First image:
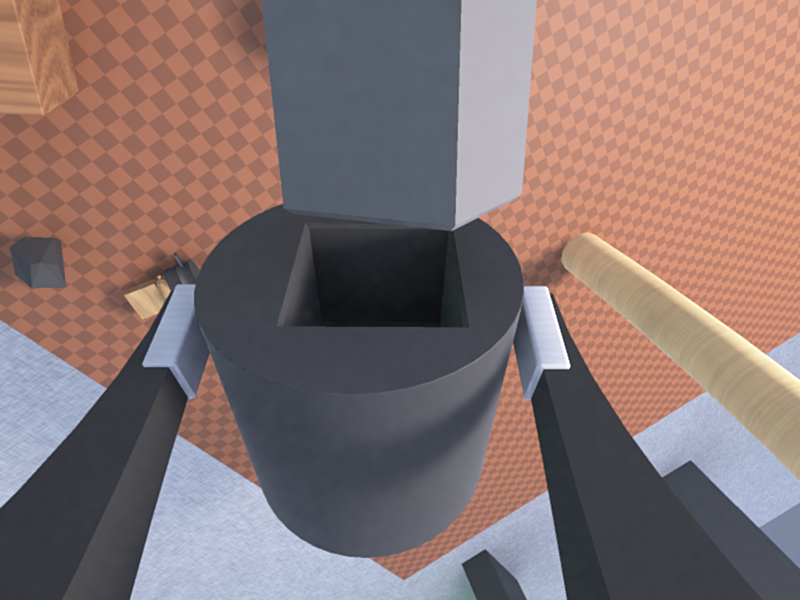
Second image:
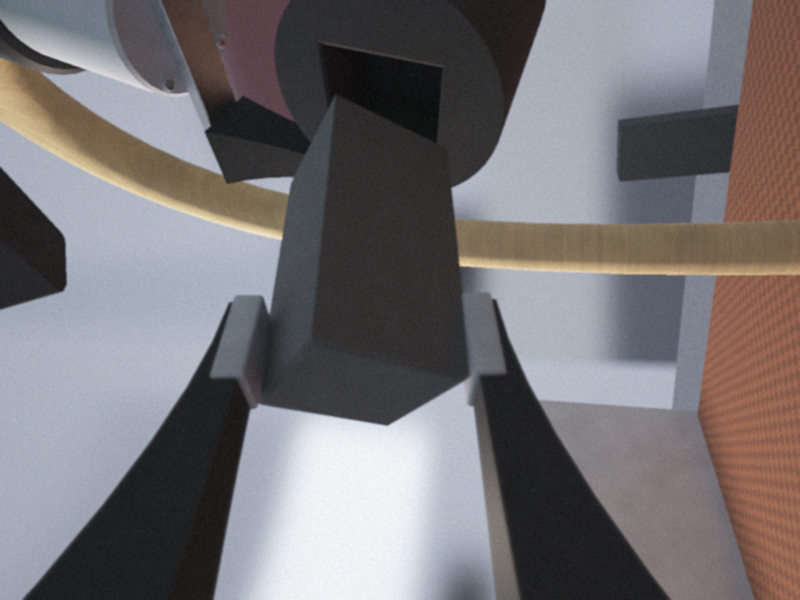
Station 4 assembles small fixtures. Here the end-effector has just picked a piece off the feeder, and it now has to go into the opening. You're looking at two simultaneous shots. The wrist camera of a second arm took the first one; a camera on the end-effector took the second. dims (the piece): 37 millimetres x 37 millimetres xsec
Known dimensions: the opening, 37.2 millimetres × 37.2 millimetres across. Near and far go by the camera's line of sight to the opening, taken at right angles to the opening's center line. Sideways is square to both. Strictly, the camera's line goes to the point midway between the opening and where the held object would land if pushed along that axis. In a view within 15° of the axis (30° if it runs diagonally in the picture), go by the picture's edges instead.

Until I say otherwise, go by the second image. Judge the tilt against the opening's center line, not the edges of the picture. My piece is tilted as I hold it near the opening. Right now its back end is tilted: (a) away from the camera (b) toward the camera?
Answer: b
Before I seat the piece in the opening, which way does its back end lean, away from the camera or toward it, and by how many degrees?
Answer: Toward the camera, by 10 degrees.
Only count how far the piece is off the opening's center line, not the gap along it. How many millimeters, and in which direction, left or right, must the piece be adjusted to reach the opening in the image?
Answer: 4 mm, left
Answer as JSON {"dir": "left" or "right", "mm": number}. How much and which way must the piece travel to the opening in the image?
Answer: {"dir": "left", "mm": 4}
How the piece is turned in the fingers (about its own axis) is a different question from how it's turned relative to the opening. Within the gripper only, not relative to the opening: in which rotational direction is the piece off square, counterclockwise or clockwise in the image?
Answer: Clockwise
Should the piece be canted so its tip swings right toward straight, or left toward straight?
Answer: Right
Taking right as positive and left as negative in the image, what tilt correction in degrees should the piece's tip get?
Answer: 17°
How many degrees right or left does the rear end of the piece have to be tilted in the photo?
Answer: 17° left.
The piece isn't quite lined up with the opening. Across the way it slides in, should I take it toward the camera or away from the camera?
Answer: toward
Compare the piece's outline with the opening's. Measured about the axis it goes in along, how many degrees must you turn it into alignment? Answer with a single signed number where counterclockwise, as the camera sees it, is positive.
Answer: +30 degrees
